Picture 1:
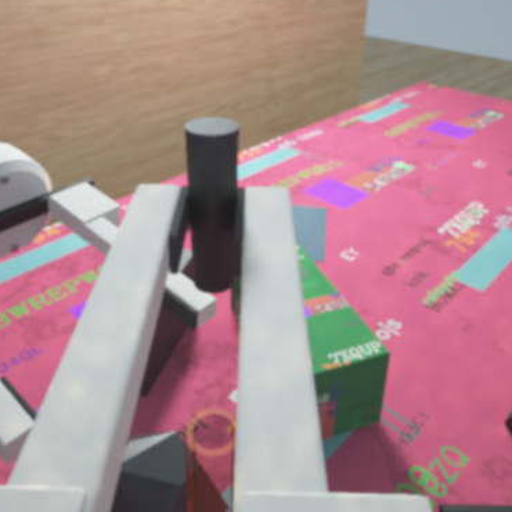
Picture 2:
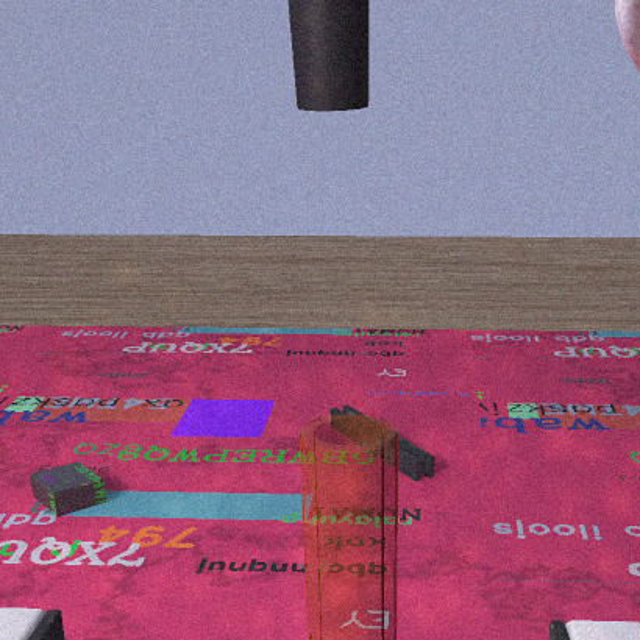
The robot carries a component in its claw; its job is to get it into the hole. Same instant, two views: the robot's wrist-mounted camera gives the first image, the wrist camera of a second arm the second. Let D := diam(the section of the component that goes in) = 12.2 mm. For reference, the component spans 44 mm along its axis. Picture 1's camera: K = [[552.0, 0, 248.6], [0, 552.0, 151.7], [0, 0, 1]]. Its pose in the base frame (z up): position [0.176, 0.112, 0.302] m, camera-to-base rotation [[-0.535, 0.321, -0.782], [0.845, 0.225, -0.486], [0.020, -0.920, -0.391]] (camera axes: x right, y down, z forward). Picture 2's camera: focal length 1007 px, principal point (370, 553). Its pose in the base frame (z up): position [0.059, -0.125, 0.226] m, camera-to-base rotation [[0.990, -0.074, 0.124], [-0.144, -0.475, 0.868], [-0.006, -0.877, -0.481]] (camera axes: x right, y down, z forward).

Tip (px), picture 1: (213, 281)
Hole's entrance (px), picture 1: (213, 431)
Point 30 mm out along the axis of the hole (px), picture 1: (213, 353)
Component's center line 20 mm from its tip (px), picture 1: (212, 215)
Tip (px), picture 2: (332, 106)
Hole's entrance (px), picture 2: (348, 431)
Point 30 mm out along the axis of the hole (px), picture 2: (345, 259)
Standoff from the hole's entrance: 53 mm
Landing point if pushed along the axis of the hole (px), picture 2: (340, 433)
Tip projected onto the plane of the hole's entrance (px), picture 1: (214, 425)

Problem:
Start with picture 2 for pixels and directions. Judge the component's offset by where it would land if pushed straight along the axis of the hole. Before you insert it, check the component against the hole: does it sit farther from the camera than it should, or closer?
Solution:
Closer

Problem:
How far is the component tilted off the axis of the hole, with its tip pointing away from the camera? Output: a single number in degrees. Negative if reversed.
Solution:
1

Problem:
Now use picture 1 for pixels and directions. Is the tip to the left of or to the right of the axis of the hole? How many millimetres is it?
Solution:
0 mm

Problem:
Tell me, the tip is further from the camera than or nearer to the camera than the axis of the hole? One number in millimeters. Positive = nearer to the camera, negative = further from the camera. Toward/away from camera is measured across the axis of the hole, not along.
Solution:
-2

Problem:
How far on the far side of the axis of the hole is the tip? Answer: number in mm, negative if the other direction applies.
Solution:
2

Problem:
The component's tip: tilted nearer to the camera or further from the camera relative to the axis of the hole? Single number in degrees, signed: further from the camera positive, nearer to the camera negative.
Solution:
-2

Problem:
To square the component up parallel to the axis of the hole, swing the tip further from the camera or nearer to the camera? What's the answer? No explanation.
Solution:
Further
